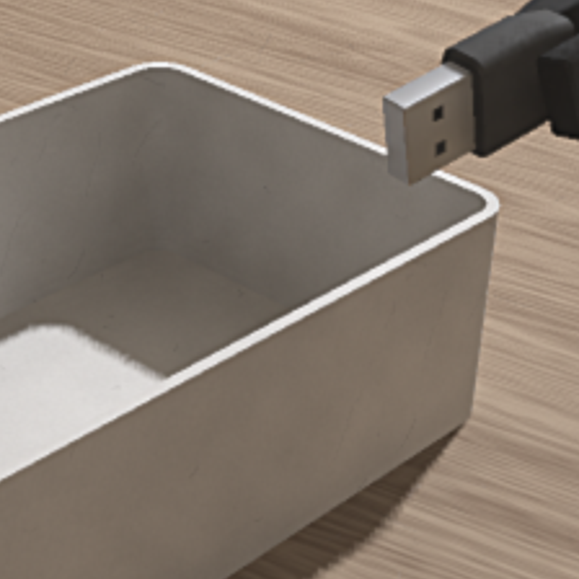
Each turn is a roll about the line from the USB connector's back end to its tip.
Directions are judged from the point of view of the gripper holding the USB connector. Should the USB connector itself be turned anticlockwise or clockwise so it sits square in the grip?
Clockwise
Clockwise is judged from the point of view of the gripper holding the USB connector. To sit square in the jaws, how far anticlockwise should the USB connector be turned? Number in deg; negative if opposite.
-15
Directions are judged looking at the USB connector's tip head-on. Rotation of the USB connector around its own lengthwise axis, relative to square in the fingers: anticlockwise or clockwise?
Clockwise
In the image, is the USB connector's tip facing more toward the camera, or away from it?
Toward
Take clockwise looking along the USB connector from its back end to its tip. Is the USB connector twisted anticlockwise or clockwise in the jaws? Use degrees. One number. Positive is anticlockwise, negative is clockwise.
15
